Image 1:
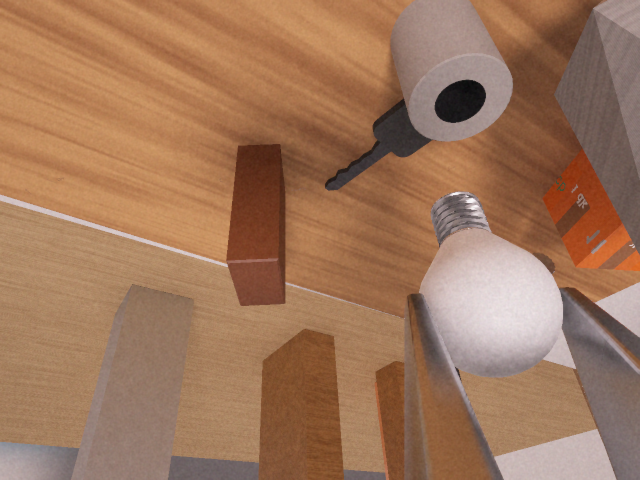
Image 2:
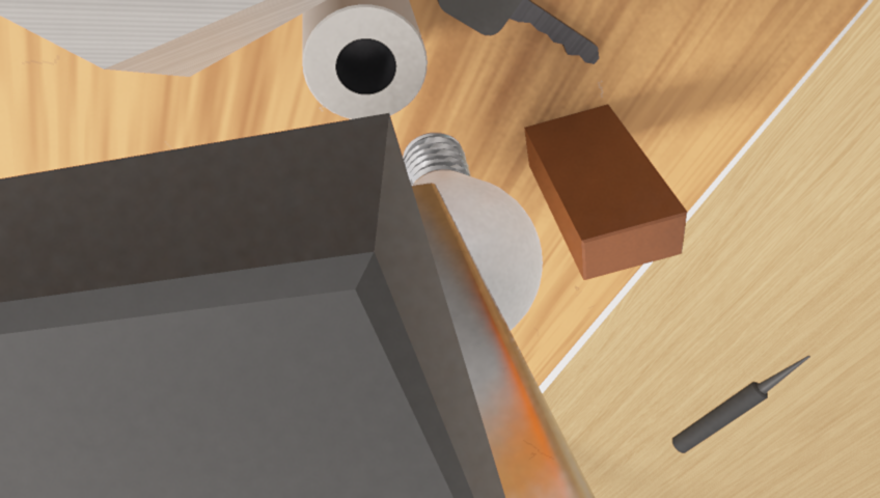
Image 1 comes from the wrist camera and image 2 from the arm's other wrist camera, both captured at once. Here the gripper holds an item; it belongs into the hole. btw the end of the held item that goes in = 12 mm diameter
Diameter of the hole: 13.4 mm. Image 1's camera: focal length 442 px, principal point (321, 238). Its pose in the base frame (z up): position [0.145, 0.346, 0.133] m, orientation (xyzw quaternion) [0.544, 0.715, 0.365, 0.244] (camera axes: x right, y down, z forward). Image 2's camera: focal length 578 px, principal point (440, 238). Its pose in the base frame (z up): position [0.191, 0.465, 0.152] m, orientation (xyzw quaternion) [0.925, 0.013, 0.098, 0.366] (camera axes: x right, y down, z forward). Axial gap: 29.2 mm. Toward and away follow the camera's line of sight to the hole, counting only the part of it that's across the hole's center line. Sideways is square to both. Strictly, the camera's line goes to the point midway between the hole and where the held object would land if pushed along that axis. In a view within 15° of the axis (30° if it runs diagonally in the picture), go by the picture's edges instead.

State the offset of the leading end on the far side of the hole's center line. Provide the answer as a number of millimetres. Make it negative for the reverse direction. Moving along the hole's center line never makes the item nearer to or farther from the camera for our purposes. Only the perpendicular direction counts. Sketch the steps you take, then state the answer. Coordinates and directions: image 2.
Image 2: leading end at (432, 156), hole at (366, 67)
Image 1: leading end at (454, 207), hole at (460, 102)
Let g be the gap along the axis, d the offset away from image 2's camera, and s the offset to the right in image 2
s ≈ 9.2 mm
In image 2 it looks 17.7 mm out along the axis: 0.45 g + 0.89 d - 0.07 s = 17.7
In image 1 it looks 22.1 mm out along the axis: 0.64 g - 0.43 d + 0.64 s = 22.1
Solving: g = 29.2 mm, d = 5.8 mm
=> 5.8
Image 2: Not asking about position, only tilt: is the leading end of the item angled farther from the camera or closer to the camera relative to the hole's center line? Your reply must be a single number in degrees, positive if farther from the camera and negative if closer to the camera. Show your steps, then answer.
Leading end at (432, 156)
10 mm back along its center line: (440, 190)
If it were straight, that would be at (442, 189)
The difference has a component of 0.6 px farther from the camera
At about 4.36 px/mm, that's 0.6 / 4.36 = 0.1 mm
Its rear end leans asin(0.1 / 10) = 1° that way, so its leading end points closer to the camera
=> -1
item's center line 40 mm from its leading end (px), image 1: (505, 366)
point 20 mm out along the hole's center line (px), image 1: (480, 152)
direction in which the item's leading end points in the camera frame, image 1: [-0.04, -0.76, 0.65]
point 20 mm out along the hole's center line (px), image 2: (374, 116)
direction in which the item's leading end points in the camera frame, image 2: [-0.13, -0.70, 0.70]
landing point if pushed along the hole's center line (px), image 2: (411, 81)
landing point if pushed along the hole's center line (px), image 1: (430, 129)
